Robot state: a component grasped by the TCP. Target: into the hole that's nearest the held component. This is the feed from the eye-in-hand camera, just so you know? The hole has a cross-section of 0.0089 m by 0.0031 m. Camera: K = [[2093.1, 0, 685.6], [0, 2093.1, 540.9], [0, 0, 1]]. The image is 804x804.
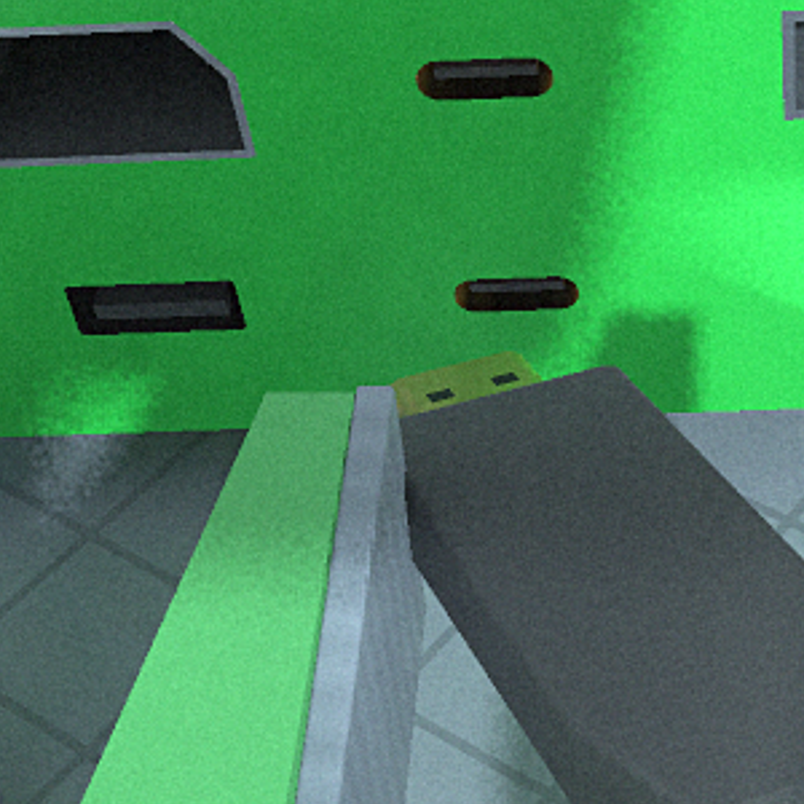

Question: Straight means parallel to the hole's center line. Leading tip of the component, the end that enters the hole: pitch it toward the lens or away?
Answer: Toward the lens

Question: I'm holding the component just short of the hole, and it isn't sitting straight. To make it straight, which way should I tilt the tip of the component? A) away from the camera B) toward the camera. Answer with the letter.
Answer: B

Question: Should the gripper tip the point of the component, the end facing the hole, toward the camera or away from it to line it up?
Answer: Toward the camera

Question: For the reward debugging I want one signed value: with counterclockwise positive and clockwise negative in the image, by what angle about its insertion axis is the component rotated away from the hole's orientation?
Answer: -3°

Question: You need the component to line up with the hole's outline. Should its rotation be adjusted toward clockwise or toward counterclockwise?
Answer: It should be adjusted toward counterclockwise.

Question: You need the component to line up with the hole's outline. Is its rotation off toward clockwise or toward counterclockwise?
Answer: It's off toward clockwise.

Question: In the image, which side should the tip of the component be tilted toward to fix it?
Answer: Right

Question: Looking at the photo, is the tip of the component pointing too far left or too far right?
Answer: It's pointing too far left.

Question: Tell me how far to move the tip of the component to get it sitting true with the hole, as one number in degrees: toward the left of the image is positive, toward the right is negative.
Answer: -21°

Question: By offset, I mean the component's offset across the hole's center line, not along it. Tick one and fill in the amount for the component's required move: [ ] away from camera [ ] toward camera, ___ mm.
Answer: Away from camera, 1 mm
